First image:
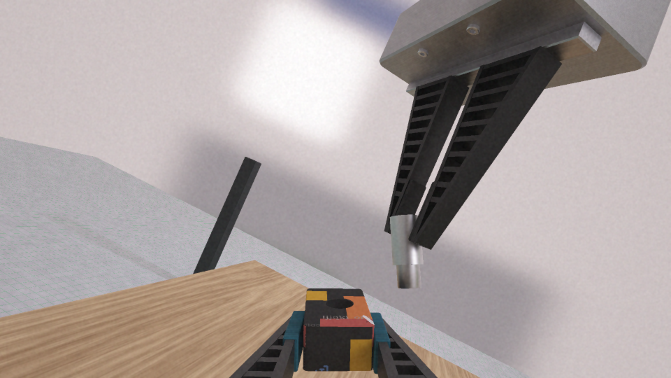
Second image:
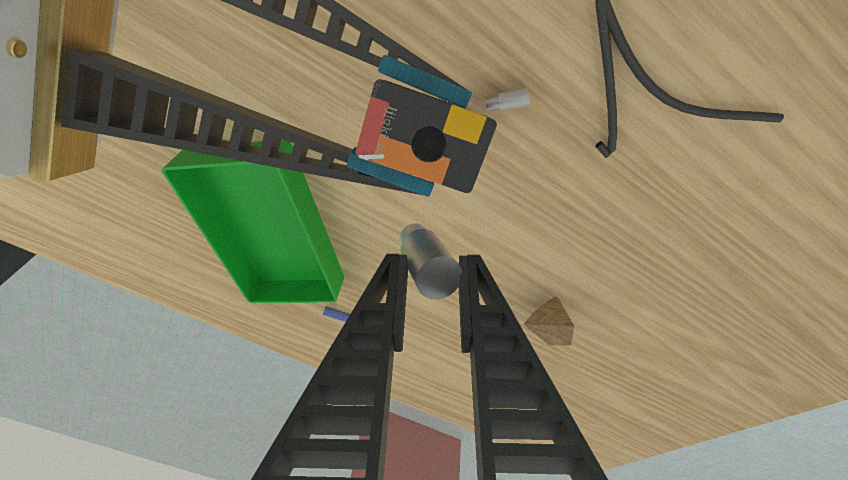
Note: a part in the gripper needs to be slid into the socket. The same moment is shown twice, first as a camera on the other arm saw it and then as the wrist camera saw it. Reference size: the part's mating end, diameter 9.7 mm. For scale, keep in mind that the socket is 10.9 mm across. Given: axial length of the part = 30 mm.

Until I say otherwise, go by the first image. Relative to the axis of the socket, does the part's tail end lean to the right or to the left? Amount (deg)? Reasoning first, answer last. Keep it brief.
Tip at [409, 288]
20 mm back along its center line: [406, 239]
If it were straight, that would be at [411, 240]
The difference has a component of 4.0 px to the left
At about 2.44 px/mm, that's 4.0 / 2.44 = 1.6 mm
Its tail end leans asin(1.6 / 20) = 5° that way, so its tip points to the right
Final answer: 5 degrees left
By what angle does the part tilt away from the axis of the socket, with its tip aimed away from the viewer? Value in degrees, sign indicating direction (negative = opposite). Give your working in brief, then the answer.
If it were straight, the part would be seen about 72° from end-on
It's seen about 87° from end-on
Its tail end leans 87 - 72 = 15° away from the viewer, so its tip points toward the viewer
Final answer: -15
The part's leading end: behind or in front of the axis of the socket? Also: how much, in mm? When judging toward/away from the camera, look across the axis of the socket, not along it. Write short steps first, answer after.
Tip at [409, 288], socket at [339, 303]
Gap along the axis ≈ 4.8 mm
Pushed straight in, it lands at [409, 299]
Its miss has a component of 8.1 px away from the viewer
Scale that way ≈ 0.87 px/mm
Offset = 8.1 / 0.87 = 9.3 mm
Final answer: 9.3 mm behind
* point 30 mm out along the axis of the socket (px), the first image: [341, 228]
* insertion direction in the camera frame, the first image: [-0.02, 1.00, 0.07]
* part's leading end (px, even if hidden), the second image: [413, 236]
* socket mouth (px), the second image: [428, 144]
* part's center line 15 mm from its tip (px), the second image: [425, 255]
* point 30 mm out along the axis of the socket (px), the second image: [427, 159]
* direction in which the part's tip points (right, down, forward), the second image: [-0.25, -0.38, 0.89]
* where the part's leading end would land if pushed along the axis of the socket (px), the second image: [414, 232]
